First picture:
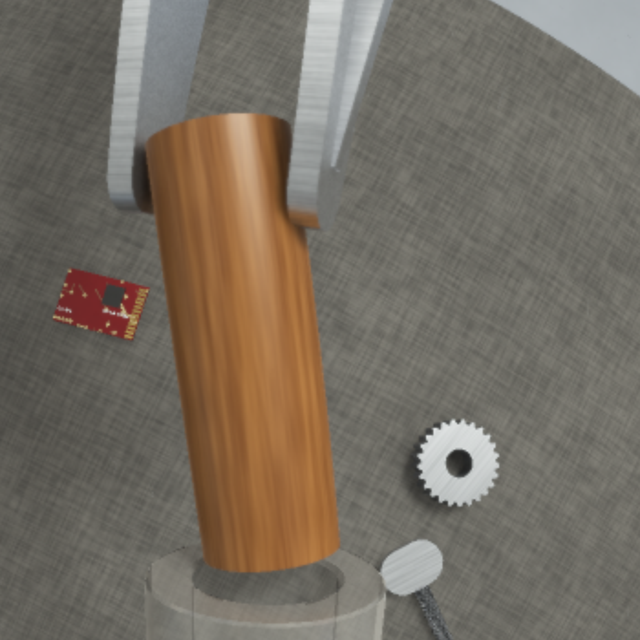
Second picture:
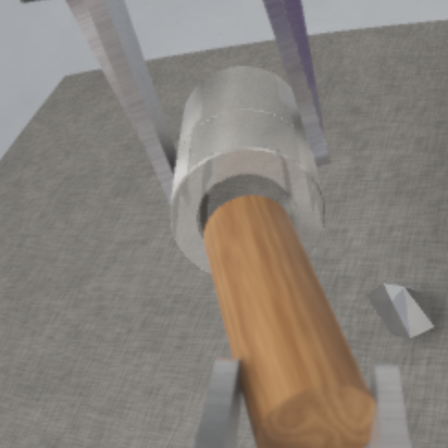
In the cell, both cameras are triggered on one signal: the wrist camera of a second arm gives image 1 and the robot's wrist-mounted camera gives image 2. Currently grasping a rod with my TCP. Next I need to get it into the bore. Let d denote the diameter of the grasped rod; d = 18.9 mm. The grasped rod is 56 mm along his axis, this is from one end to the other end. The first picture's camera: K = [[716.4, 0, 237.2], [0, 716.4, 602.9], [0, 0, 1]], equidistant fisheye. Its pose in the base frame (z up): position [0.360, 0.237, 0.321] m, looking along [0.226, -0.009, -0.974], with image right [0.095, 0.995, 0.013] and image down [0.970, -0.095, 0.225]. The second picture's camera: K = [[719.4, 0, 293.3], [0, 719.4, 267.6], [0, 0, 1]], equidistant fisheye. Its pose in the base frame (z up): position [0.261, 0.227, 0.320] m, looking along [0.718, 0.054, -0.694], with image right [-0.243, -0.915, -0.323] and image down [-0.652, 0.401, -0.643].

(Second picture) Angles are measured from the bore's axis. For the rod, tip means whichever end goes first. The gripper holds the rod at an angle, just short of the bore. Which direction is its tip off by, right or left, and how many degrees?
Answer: Left, 9 degrees

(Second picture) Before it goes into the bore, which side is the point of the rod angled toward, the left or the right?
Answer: It's angled toward the left.

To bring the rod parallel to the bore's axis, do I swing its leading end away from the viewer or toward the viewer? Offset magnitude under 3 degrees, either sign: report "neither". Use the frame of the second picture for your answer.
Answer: neither

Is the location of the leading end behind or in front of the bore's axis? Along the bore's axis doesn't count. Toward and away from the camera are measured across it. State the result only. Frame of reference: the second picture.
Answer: Behind

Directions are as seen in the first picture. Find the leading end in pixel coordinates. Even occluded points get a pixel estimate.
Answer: [271, 549]

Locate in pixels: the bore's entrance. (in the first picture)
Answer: [265, 573]

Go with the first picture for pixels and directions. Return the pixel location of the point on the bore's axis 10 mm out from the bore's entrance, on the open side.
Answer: [268, 502]

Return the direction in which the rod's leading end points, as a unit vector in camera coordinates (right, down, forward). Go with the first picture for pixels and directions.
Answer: [0.13, 0.93, 0.35]

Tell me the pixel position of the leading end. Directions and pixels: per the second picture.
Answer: [248, 235]

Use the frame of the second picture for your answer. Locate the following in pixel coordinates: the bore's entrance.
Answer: [247, 218]

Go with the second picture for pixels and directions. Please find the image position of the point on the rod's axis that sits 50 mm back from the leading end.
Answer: [307, 402]

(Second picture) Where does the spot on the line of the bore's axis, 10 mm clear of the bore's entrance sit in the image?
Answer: [249, 244]

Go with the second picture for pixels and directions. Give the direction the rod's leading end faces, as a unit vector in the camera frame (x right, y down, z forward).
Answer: [-0.23, -0.55, 0.80]

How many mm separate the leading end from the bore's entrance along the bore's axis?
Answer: 3 mm

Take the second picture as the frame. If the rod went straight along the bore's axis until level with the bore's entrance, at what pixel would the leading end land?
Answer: [248, 228]

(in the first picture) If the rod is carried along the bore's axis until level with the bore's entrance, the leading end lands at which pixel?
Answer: [271, 568]
